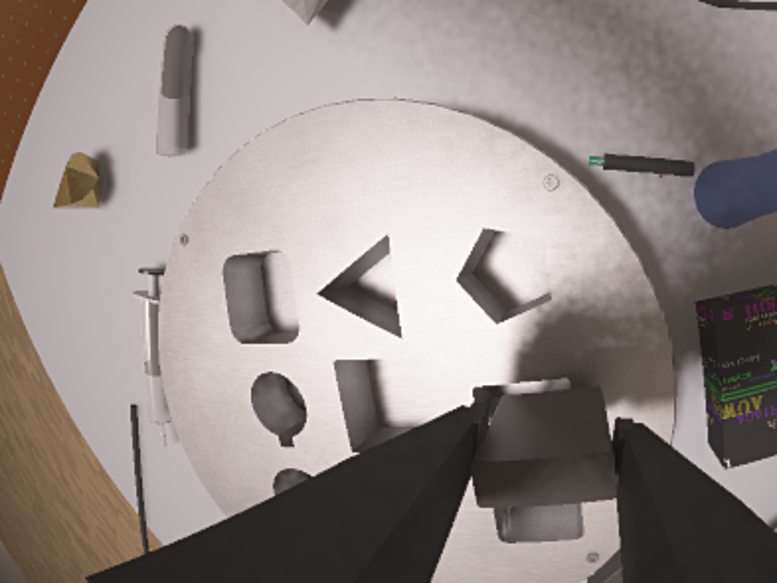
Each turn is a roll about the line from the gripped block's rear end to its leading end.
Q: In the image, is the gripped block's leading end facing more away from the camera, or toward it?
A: away

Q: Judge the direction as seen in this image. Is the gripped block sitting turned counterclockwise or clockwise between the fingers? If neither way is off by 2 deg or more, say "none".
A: counterclockwise

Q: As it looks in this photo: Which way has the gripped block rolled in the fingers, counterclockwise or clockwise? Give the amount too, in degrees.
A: 12 deg counterclockwise

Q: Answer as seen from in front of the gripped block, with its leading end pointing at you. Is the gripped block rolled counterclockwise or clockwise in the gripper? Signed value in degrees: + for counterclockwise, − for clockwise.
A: -12

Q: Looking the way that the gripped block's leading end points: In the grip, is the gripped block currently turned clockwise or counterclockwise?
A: counterclockwise
